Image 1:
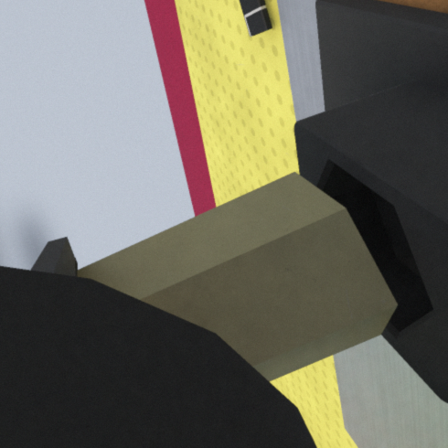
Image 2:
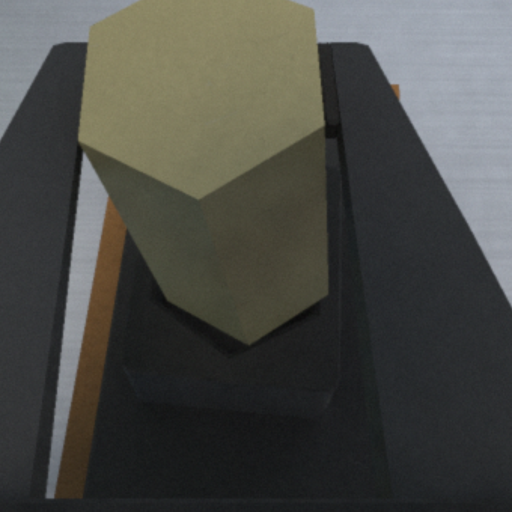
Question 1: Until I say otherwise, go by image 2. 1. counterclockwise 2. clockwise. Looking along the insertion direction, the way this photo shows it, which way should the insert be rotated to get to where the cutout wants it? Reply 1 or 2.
2
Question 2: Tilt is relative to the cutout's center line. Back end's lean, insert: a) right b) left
b
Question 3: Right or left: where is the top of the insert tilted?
left
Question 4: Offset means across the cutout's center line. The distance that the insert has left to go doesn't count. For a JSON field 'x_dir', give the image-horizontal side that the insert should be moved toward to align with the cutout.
left
